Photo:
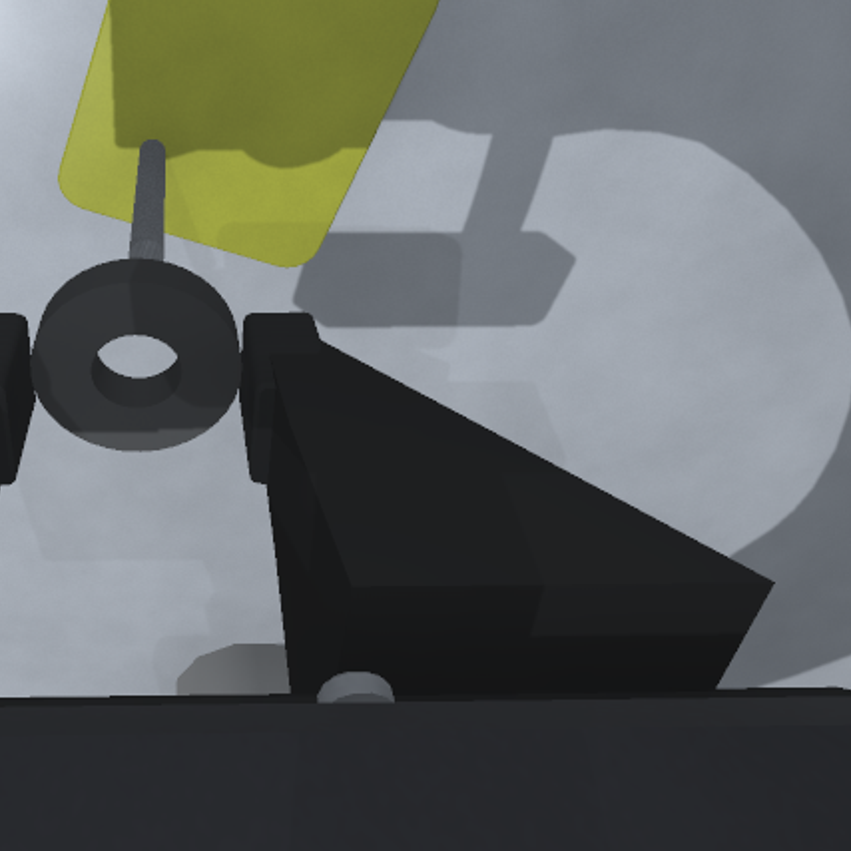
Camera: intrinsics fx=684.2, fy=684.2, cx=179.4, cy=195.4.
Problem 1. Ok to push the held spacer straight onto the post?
Yes. It's lined up and straight, so slide it straight on.
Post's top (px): (146, 256)
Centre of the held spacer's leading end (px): (138, 343)
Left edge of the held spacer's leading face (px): (38, 338)
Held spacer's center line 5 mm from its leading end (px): (137, 364)
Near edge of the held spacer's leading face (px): (143, 257)
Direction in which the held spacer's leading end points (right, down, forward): [-0.02, -0.42, 0.91]
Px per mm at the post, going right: 5.3
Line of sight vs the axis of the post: 30.0°
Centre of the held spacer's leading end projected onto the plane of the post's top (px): (144, 256)
